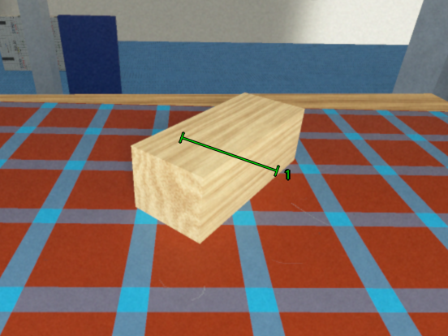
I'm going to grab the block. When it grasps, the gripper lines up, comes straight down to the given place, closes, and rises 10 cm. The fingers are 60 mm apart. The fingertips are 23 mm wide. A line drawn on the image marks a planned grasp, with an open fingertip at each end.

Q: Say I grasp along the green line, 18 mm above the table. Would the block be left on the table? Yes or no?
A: No
